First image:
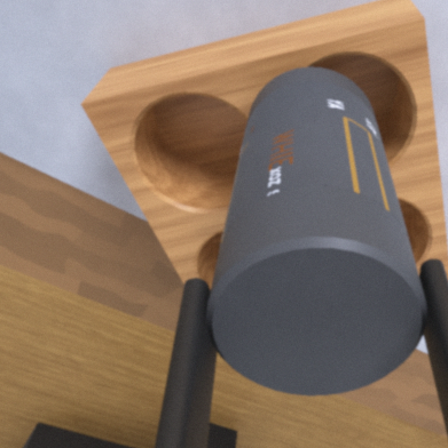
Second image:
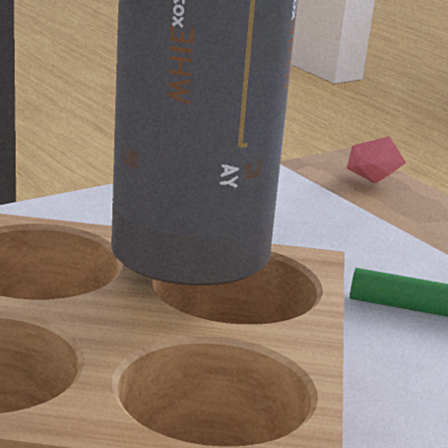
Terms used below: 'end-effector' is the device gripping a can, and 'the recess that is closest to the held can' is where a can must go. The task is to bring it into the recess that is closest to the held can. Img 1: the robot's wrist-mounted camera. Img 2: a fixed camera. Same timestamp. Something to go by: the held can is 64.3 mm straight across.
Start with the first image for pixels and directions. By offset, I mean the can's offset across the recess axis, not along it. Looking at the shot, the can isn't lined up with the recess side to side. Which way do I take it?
Right
